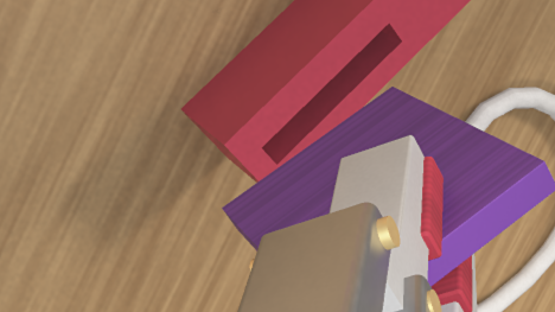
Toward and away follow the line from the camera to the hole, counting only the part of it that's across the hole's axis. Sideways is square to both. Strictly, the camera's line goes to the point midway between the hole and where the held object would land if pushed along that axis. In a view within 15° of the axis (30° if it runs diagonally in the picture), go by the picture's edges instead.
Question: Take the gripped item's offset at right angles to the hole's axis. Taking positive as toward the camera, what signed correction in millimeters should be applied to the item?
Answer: -20 mm

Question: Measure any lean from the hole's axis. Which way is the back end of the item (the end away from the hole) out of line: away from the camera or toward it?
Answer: Toward it

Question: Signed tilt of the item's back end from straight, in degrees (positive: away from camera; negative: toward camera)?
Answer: -9°

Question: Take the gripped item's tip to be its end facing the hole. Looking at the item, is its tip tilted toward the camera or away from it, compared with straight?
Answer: away

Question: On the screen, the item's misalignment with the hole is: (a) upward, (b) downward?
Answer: (b) downward

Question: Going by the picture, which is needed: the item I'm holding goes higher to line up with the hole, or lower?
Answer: higher

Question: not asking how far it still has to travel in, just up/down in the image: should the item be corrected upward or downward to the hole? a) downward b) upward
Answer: b

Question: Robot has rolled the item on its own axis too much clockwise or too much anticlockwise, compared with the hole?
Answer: clockwise
